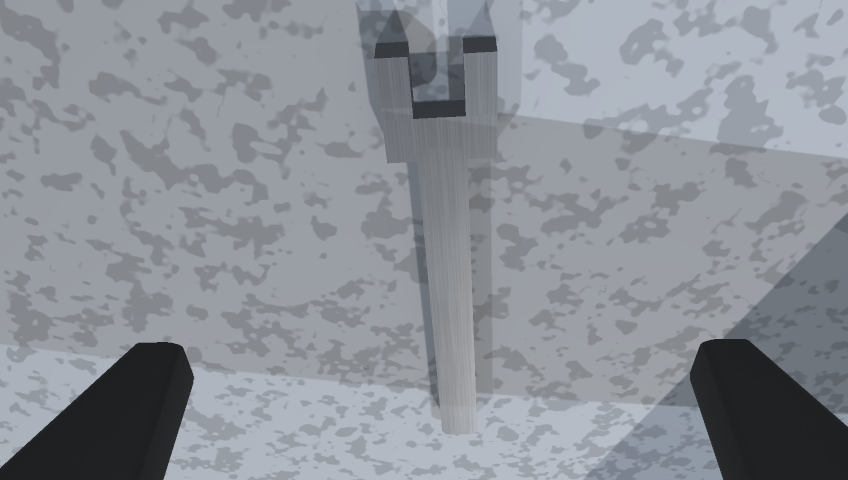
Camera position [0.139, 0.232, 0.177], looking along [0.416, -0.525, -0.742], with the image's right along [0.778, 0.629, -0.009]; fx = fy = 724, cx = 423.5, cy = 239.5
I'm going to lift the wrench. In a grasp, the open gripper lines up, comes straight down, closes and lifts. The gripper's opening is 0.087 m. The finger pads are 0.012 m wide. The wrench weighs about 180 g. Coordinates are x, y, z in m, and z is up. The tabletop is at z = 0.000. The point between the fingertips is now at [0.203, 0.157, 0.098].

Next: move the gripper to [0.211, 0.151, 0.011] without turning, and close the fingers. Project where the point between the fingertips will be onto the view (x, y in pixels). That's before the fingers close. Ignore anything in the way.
[448, 125]

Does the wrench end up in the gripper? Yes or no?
No

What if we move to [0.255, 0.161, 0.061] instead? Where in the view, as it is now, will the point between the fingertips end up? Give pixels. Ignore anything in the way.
[617, 313]

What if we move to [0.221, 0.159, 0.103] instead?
[527, 413]

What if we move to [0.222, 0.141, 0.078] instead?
[459, 357]

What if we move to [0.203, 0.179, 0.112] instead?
[541, 361]

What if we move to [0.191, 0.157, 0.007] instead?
[400, 62]

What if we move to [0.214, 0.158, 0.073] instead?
[483, 282]

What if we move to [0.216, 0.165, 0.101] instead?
[527, 380]
